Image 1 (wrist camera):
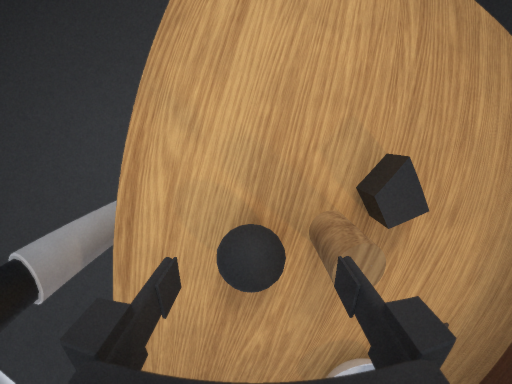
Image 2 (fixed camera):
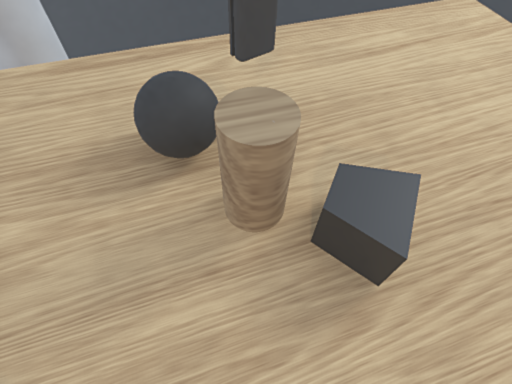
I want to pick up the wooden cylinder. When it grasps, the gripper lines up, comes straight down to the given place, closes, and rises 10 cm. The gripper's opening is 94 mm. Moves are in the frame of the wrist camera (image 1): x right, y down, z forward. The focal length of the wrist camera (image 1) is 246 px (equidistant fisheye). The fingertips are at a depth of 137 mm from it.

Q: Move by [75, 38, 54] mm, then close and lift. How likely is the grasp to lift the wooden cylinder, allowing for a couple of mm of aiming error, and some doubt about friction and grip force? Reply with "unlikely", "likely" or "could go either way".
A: unlikely

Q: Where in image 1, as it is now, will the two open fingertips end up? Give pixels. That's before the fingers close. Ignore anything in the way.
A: [291, 295] and [390, 285]

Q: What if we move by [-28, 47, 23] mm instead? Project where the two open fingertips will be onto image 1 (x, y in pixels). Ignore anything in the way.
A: [158, 317] and [283, 322]

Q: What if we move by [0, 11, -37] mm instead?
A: [159, 316] and [356, 315]
